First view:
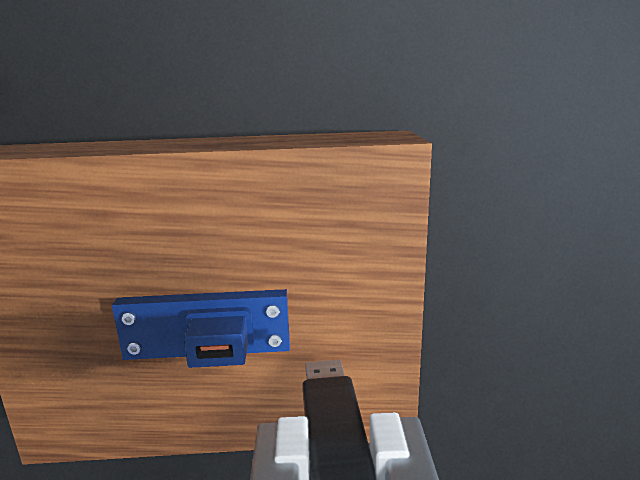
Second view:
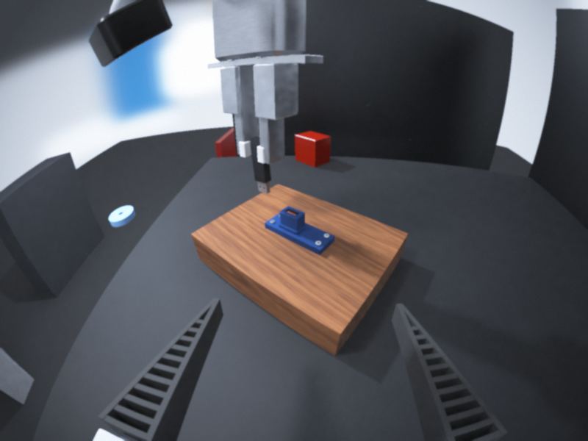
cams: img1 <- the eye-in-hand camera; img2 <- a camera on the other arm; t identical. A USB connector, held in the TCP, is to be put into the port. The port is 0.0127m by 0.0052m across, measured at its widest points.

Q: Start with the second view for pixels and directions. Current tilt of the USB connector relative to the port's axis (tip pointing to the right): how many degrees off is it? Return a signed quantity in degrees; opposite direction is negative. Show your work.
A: Tip at [264, 191]
50 mm back along its center line: [258, 141]
If it were straight, that would be at [260, 142]
The difference has a component of 1.8 px to the left
At about 1.13 px/mm, that's 1.8 / 1.13 = 1.6 mm
Its back end leans asin(1.6 / 50) = 2° that way, so its tip points to the right
Answer: 2
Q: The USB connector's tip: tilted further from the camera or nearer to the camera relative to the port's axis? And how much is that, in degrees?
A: 2 degrees nearer
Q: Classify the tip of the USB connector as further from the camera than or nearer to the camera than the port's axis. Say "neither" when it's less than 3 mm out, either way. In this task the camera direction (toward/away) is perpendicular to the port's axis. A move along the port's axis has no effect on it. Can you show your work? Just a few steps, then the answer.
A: The second view: tip at [264, 191], port at [292, 212]
The first view: tip at [323, 366], port at [214, 351]
Let g be the gap along the axis, d the offset away from the second view's camera, and s the offset to the right in the second view
s ≈ -24.5 mm
In the second view it looks 20.8 mm out along the axis: 0.84 g + 0.54 d + 0.04 s = 20.8
In the first view it looks 36.3 mm across the axis (right is positive): 0.89 d - 0.46 s = 36.3
Solving: g = 7.8 mm, d = 28.1 mm
Answer: Further
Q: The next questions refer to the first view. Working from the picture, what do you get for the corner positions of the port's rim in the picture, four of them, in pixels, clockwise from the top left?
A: [195, 346], [232, 344], [233, 357], [196, 359]
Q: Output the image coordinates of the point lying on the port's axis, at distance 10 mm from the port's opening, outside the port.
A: [209, 368]
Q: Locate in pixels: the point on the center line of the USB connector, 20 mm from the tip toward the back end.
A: [330, 405]
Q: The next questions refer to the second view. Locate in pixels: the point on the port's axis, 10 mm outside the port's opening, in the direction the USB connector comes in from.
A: [291, 202]
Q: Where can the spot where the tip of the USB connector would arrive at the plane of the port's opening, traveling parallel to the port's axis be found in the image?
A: [265, 198]
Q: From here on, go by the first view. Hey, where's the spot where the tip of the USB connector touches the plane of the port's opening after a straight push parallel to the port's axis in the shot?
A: [321, 353]
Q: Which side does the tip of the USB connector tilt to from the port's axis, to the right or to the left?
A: Left
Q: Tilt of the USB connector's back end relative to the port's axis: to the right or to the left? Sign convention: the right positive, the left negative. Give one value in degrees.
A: 3
